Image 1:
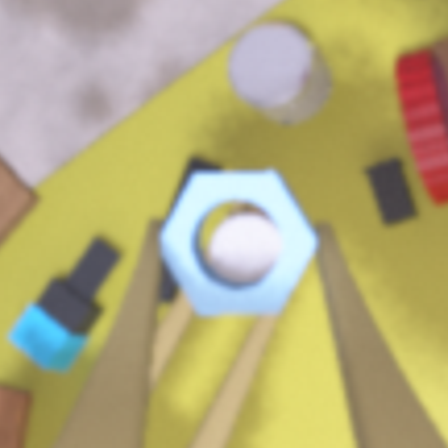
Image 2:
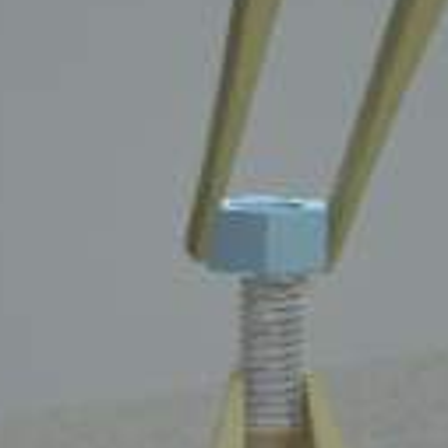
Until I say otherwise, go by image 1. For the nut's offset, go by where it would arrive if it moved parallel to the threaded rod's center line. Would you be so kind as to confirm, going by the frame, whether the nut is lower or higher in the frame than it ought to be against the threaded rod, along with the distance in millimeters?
Higher, 2.3 mm
